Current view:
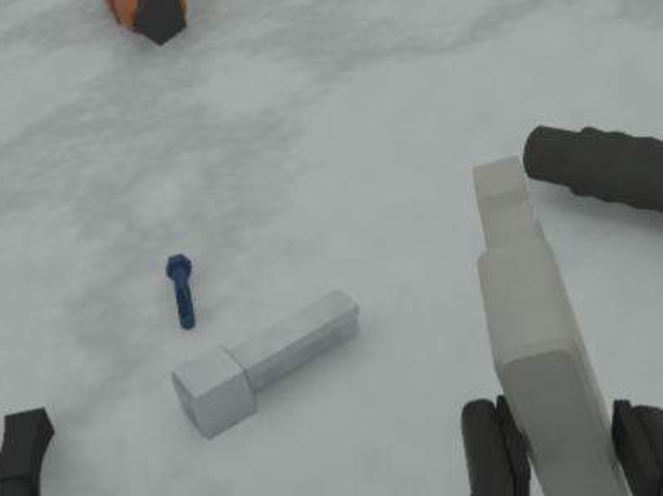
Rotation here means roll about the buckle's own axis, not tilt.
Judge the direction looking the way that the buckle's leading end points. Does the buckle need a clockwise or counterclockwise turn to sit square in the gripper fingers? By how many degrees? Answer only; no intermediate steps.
19.6° clockwise

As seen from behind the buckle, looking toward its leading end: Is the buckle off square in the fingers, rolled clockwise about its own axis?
No

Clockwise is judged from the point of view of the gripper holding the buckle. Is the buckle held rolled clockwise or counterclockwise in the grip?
Counterclockwise

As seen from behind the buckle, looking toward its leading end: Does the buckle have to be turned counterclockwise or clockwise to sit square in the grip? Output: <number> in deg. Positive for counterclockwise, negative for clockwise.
-19.6
